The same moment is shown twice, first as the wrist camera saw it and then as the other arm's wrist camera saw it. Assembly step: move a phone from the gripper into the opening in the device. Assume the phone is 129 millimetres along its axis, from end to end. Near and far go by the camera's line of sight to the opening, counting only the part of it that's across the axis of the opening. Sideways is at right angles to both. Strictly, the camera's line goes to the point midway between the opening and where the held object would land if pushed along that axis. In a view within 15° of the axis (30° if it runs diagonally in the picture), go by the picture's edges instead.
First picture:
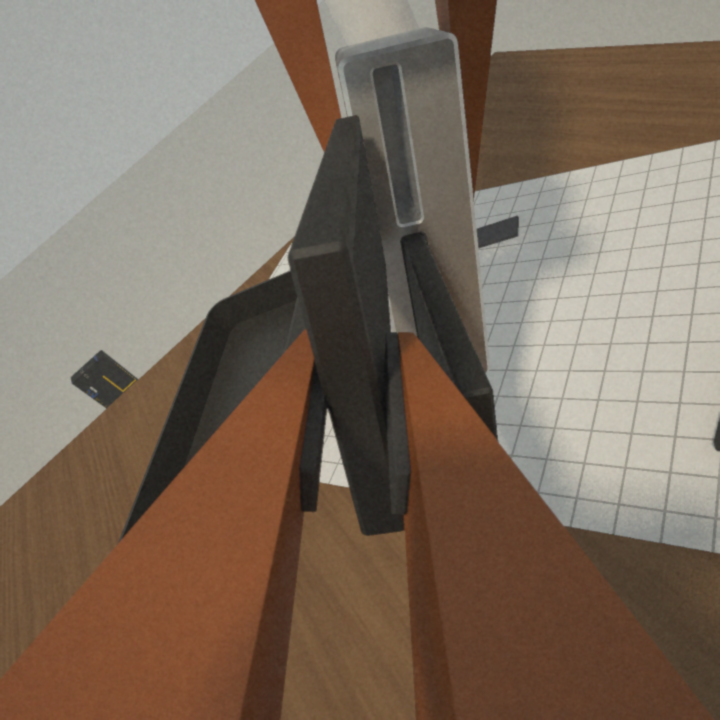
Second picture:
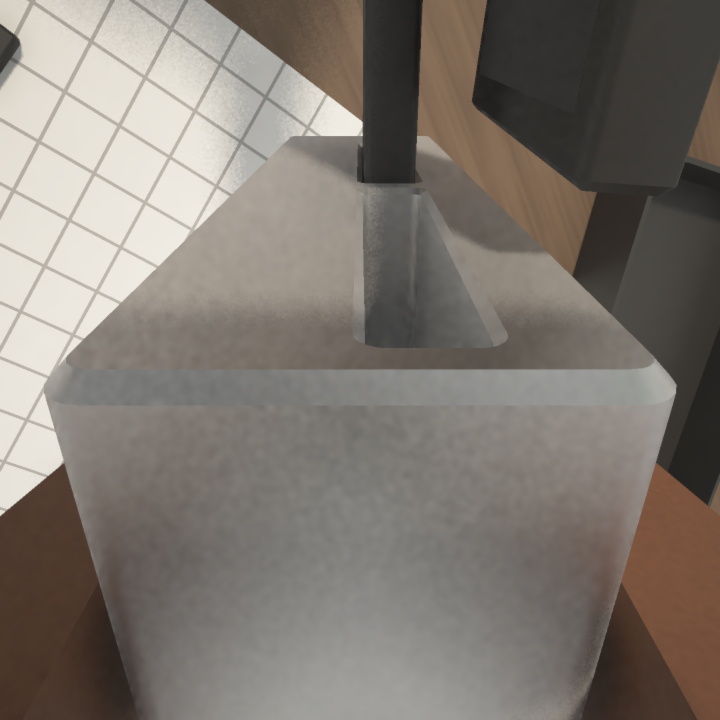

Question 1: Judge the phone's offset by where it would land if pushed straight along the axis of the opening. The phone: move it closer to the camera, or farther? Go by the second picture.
Closer
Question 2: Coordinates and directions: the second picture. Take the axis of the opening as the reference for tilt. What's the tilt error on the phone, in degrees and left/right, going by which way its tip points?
4.3° left
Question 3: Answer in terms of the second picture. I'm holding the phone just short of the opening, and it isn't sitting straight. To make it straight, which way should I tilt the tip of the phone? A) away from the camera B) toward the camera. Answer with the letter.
B
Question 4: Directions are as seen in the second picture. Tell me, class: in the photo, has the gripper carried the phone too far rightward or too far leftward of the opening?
It has carried it too far rightward.
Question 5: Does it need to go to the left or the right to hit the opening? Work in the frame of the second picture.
left
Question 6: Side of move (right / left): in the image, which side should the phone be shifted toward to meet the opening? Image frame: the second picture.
Left
